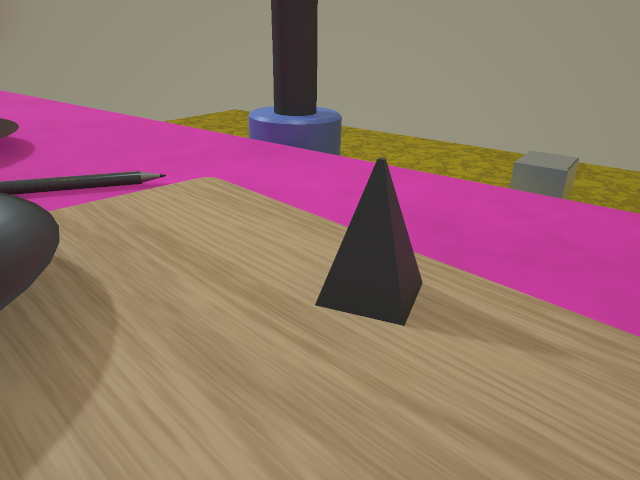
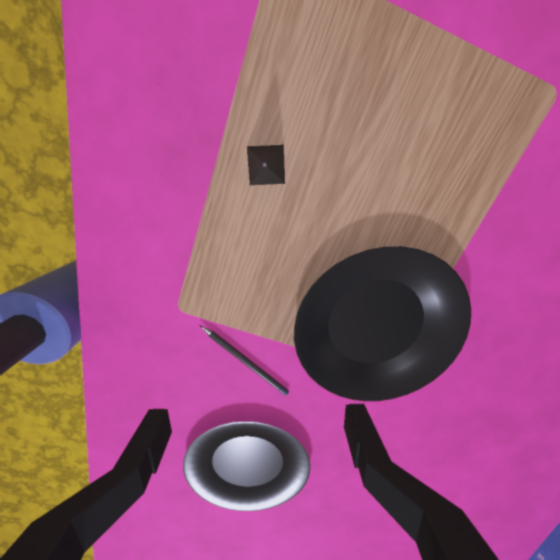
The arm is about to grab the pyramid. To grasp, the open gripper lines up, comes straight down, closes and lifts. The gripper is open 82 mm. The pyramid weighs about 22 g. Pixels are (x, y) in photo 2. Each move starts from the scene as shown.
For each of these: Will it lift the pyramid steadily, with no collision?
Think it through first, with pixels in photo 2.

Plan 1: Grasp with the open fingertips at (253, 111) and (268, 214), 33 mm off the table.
Way in: clear.
The fingers overlap it by 22 mm from their tips.
Width at the pads: 16 mm
Once gripped, the pads press on it about 15° from head-on.
Weight: about 22 g
Center of mass: (265, 165), 2 mm horizontally from the middle of where it's gripped
The pads can hold that.
Answer: Yes

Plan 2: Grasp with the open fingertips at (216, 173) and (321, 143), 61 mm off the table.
Way in: clear.
Between the pads: nothing. They close 6 mm short of it.
Answer: No
